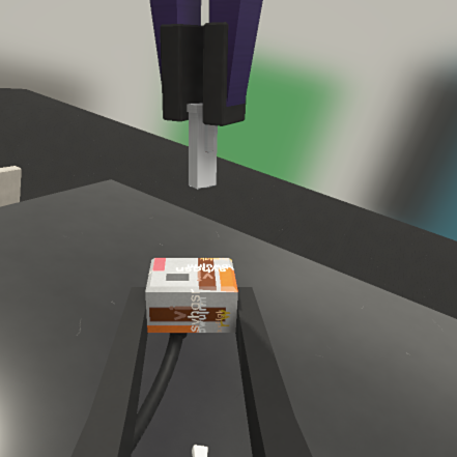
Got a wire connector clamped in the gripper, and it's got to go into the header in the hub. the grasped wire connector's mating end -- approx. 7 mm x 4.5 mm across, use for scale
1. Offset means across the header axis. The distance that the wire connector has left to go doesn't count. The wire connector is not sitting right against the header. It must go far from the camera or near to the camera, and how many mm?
Near to the camera, by 7.9 mm.

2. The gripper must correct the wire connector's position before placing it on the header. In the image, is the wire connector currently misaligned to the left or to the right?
To the right
